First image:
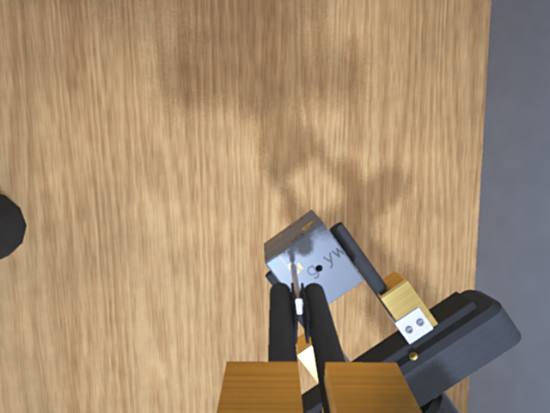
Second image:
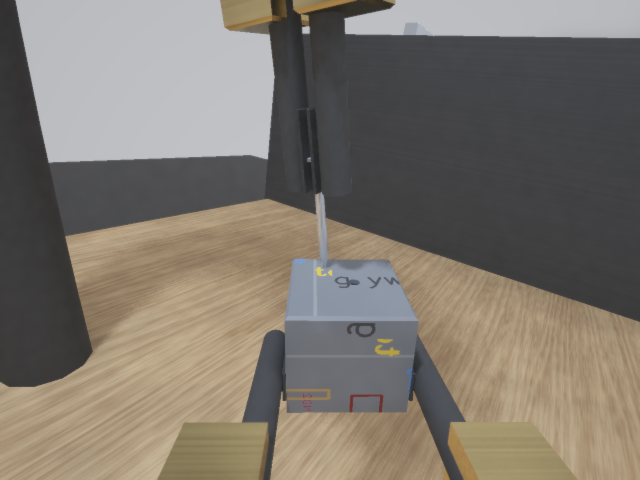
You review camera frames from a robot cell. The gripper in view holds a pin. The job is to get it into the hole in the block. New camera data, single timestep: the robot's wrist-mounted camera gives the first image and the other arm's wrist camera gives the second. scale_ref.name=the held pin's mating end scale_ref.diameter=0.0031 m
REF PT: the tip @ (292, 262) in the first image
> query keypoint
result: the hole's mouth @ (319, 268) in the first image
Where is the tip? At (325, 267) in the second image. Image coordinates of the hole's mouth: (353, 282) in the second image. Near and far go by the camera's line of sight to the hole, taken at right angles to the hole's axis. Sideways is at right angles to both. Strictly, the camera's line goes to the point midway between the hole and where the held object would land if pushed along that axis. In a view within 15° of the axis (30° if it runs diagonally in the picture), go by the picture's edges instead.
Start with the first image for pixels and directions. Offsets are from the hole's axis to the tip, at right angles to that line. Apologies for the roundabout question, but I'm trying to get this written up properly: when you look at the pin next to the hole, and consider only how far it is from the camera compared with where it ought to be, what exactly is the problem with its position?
It's too close to the camera

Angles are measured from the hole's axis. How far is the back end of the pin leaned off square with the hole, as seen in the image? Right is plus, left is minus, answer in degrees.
-4°

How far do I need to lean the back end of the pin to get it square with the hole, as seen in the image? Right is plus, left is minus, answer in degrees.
4°

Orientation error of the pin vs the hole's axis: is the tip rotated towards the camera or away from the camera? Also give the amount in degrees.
towards, 3°

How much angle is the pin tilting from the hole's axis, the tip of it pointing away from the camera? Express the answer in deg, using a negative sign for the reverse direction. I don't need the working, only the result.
-3
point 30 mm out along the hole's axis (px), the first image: (332, 294)
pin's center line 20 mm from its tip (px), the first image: (295, 281)
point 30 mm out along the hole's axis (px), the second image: (358, 195)
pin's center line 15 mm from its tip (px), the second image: (322, 229)
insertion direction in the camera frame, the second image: [-0.01, 0.94, 0.35]
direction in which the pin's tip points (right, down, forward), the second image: [0.08, 0.92, 0.39]
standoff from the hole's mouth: 0 mm
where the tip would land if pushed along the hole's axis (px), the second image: (325, 267)
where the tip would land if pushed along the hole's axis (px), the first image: (292, 262)

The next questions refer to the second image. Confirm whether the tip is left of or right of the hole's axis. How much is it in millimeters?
left, 10 mm
